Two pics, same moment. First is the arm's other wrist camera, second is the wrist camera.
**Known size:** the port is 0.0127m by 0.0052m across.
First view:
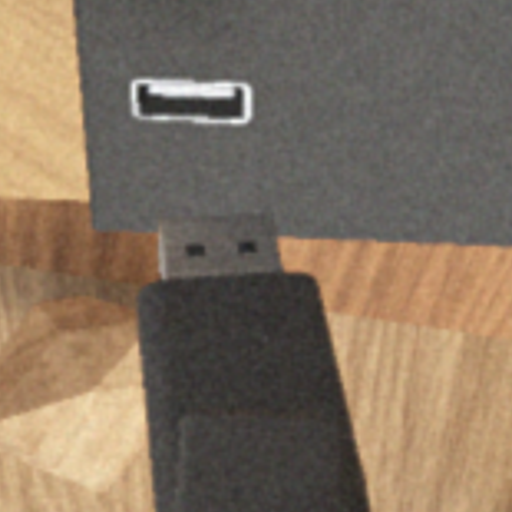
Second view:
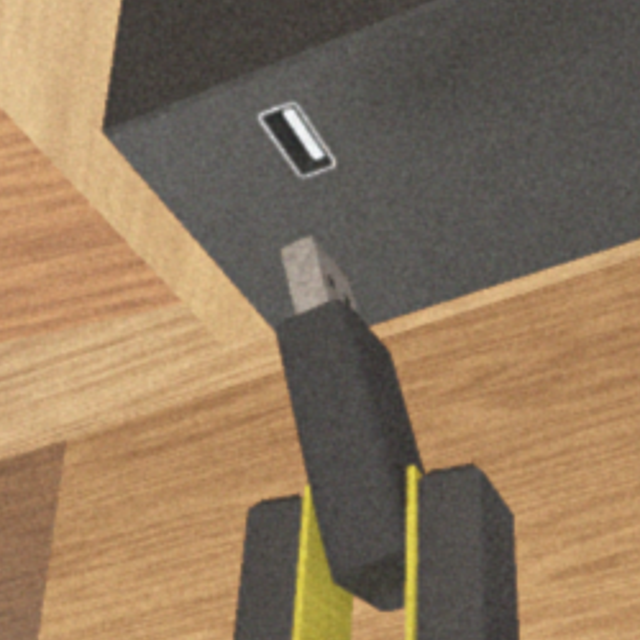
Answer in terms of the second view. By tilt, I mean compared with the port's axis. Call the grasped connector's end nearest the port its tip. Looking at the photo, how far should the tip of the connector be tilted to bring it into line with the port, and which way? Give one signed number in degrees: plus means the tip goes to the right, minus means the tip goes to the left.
10°

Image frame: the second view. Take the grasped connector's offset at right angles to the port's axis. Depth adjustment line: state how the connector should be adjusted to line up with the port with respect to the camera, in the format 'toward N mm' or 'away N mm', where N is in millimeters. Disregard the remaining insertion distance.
toward 3.3 mm

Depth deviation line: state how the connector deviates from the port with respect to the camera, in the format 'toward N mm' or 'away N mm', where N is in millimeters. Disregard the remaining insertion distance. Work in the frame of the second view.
away 3.3 mm

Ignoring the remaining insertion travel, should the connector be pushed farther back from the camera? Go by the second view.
No.

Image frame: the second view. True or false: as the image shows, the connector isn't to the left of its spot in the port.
True

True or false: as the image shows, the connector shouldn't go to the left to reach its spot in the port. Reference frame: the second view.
False

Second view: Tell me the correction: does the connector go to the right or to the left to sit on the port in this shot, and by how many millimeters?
To the left, 1.9 millimeters

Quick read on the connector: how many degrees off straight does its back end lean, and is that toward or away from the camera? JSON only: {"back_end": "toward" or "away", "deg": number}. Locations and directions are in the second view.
{"back_end": "away", "deg": 5}
